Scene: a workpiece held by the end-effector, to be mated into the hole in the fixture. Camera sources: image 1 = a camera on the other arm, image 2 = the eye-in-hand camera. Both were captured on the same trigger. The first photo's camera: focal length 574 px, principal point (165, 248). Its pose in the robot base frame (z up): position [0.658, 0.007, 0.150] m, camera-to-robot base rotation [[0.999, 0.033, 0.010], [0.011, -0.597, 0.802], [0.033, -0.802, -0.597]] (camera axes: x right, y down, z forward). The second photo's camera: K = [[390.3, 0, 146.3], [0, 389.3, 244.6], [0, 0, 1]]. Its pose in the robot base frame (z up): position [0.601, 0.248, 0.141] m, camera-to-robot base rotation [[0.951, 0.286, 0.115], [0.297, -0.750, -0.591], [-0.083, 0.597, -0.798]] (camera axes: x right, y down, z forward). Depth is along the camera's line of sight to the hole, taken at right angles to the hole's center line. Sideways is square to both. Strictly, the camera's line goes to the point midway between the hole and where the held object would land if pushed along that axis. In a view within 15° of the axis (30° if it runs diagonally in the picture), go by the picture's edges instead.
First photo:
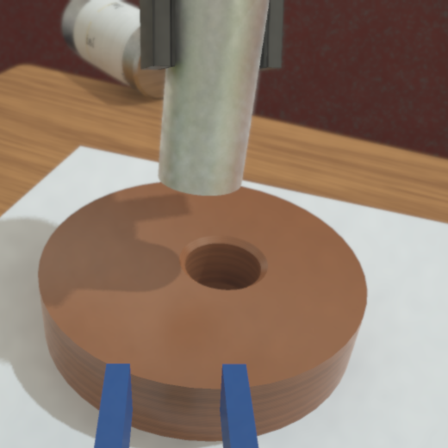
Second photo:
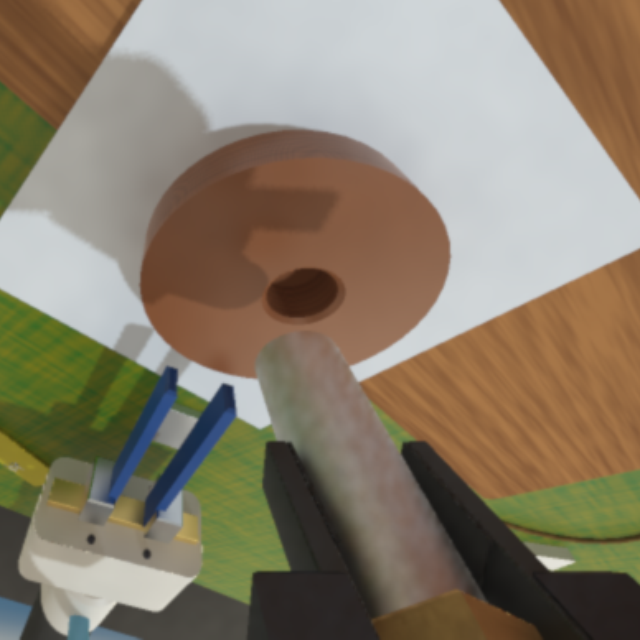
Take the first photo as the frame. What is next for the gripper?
Tilt the workpiece's tail end 8 deg towards the camera, pivoting on its tip. Move the workpiece 10.3 mm right and 1.4 mm away from the camera. Then slide it straight in.
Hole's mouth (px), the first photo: (223, 261)
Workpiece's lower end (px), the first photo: (199, 178)
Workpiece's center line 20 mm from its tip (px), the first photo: (206, 115)
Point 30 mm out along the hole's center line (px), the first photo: (232, 185)
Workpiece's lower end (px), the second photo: (296, 362)
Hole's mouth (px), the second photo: (302, 297)
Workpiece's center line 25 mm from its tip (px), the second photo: (328, 435)
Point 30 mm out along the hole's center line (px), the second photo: (324, 363)
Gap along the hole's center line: 32.3 mm
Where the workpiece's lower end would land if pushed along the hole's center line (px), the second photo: (277, 291)
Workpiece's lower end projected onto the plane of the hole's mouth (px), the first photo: (193, 260)
